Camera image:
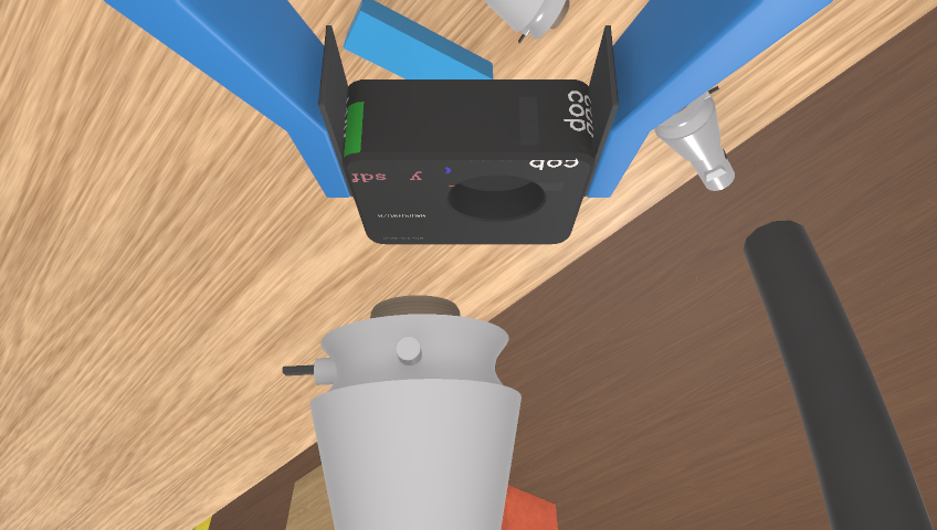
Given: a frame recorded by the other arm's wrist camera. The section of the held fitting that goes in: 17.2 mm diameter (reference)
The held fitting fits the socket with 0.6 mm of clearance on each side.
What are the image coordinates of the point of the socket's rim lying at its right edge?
(543, 200)

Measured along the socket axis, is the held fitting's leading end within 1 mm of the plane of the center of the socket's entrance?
no

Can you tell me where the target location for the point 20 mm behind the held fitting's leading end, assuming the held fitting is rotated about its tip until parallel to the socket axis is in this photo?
(412, 414)

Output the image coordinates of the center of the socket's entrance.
(495, 200)

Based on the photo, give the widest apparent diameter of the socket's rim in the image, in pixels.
96

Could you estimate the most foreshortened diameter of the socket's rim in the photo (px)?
45

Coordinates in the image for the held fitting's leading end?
(415, 310)

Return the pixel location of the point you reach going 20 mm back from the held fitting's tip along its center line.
(417, 414)

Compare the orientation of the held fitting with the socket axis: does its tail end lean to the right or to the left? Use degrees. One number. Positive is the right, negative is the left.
3

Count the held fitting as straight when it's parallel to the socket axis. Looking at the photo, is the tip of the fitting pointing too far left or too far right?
It's pointing too far left.

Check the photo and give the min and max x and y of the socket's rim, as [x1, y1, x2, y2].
[447, 176, 544, 220]

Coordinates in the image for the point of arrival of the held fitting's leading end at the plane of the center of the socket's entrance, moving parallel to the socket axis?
(418, 222)

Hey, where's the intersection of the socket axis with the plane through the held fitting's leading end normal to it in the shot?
(497, 293)

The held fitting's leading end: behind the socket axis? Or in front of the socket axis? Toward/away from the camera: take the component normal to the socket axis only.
behind

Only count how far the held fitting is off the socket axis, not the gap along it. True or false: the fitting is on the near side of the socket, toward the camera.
False

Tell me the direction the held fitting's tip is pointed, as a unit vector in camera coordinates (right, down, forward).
[-0.05, -0.92, 0.39]

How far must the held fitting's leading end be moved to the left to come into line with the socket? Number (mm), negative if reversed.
-15.2

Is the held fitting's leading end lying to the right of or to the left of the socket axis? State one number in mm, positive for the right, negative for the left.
-15.2

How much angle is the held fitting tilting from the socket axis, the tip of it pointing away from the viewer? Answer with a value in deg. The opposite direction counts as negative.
1
